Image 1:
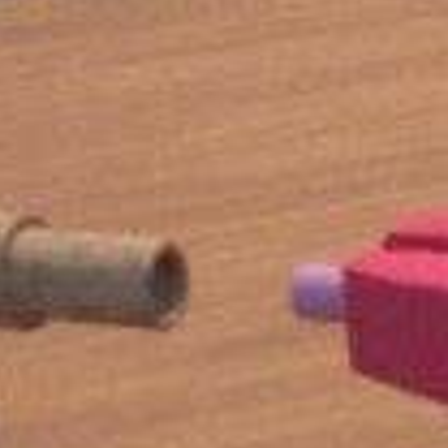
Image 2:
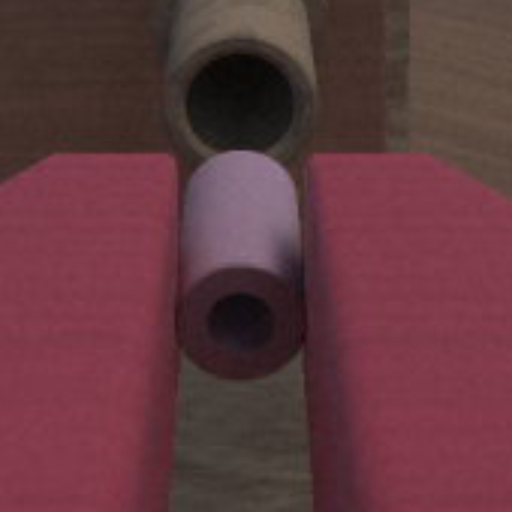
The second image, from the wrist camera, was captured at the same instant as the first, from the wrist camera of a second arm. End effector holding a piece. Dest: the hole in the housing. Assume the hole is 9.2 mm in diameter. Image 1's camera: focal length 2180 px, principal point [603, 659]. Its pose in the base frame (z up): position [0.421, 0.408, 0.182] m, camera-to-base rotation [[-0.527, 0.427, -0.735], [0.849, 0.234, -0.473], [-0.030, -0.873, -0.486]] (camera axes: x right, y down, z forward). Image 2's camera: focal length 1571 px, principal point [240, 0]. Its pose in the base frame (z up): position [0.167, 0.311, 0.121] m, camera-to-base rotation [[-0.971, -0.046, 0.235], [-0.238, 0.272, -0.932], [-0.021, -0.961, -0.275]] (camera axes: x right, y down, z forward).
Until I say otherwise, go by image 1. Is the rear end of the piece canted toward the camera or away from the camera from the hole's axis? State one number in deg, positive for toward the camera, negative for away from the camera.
0
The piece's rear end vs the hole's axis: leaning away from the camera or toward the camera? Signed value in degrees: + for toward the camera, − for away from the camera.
0
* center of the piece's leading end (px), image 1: [301, 292]
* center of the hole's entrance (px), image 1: [169, 285]
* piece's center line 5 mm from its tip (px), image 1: [333, 295]
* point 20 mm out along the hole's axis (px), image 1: [294, 296]
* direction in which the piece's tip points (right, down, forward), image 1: [-0.95, -0.13, 0.28]
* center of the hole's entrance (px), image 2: [240, 108]
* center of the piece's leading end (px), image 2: [240, 203]
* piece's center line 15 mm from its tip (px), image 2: [240, 301]
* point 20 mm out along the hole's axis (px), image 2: [240, 204]
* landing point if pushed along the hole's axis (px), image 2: [240, 101]
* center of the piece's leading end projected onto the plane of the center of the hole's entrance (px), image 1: [168, 280]
